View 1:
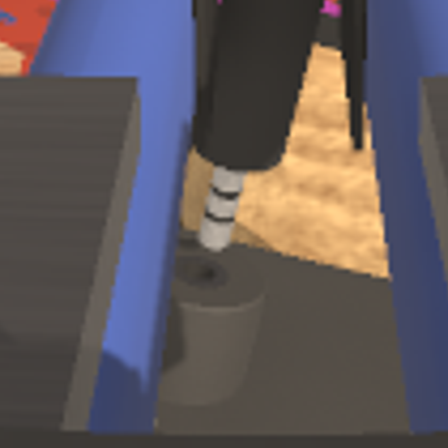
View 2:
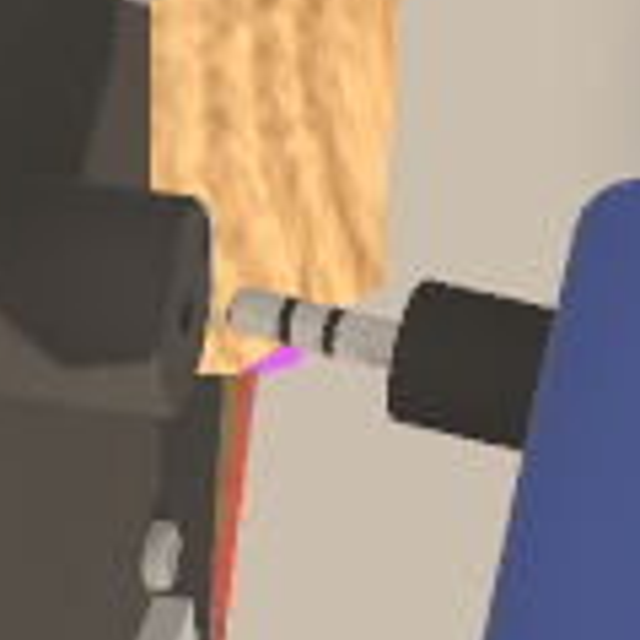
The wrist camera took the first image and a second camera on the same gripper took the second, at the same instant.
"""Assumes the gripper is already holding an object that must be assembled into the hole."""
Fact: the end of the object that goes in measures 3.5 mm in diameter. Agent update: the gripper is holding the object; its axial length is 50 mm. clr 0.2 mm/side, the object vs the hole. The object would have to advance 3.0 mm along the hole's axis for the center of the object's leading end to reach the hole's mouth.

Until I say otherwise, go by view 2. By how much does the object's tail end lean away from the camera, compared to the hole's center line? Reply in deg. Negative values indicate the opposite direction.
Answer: -7

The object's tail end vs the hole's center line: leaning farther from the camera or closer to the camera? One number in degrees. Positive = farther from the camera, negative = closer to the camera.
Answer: -7

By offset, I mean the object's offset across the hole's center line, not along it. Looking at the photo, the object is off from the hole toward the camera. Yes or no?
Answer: No

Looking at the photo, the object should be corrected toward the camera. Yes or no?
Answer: Yes

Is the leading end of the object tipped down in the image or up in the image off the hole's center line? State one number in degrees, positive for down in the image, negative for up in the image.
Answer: -6
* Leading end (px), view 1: [212, 243]
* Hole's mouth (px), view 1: [198, 271]
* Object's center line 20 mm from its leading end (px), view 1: [248, 100]
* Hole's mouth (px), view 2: [187, 307]
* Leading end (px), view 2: [233, 307]
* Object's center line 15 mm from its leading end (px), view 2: [423, 353]
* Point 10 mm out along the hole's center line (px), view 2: [319, 325]
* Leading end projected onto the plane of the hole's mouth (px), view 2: [193, 302]
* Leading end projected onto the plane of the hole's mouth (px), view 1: [207, 265]
